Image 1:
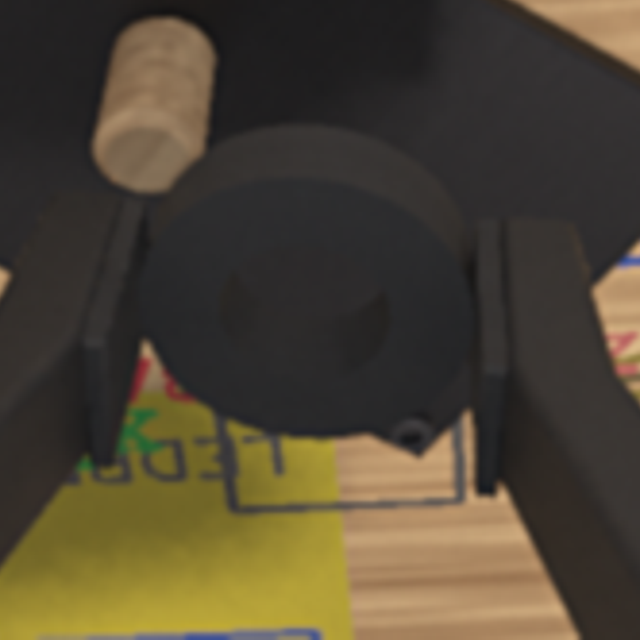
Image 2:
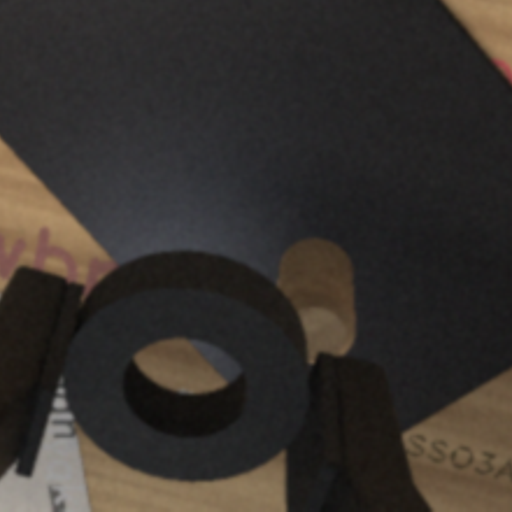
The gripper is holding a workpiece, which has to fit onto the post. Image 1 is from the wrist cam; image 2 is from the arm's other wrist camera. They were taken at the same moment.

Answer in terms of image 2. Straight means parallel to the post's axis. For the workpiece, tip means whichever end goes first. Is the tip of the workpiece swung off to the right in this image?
No.

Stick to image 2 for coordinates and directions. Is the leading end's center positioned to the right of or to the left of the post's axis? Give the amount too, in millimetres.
17.2 mm left

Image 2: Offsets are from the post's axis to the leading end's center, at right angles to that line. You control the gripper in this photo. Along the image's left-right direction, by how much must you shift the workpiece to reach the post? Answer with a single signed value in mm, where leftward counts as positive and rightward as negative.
-17.2 mm

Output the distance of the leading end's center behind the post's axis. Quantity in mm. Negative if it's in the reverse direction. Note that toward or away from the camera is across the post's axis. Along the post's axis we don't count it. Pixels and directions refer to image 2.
-4.2

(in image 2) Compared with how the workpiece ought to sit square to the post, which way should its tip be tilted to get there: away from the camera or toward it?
Away from the camera

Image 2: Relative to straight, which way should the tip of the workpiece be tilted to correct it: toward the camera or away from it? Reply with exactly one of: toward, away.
away
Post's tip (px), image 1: (147, 159)
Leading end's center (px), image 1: (311, 255)
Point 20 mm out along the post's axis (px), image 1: (121, 314)
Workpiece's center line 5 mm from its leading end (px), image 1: (306, 293)
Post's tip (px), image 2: (314, 334)
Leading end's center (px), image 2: (189, 346)
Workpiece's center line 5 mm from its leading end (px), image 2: (186, 373)
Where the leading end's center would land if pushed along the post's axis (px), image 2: (200, 293)
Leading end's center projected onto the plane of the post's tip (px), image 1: (312, 165)

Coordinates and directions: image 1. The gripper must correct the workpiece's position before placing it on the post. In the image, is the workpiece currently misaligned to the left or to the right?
To the right

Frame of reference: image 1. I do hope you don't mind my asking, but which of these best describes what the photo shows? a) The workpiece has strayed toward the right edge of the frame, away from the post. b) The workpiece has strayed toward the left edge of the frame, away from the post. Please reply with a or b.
a
